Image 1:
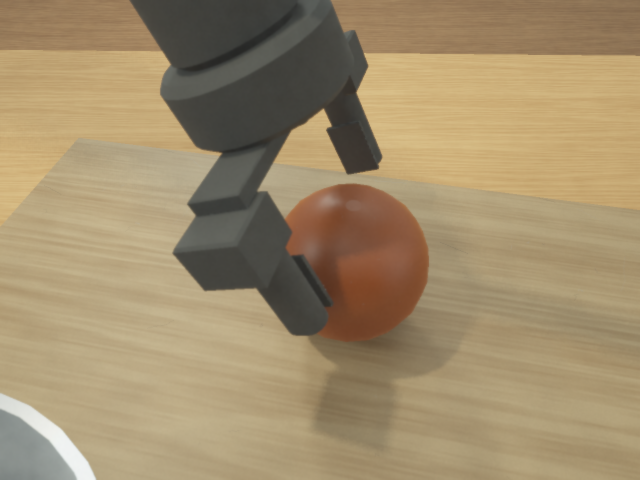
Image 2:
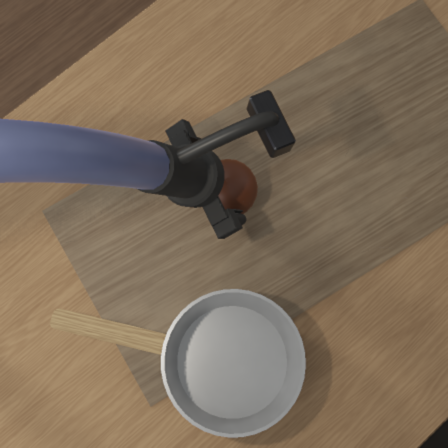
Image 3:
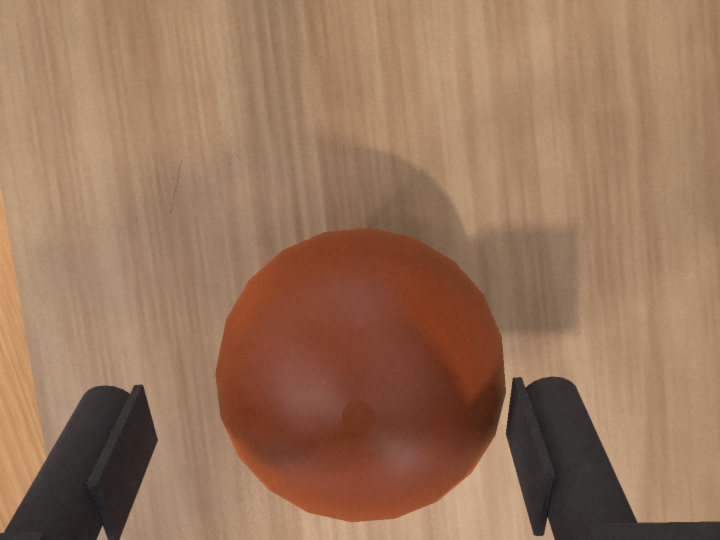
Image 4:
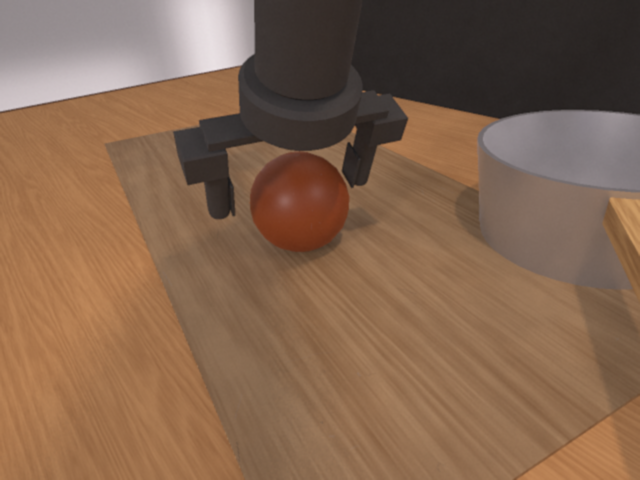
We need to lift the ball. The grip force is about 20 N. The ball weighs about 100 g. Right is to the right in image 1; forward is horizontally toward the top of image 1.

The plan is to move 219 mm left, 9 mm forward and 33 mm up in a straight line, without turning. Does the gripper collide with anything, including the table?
No
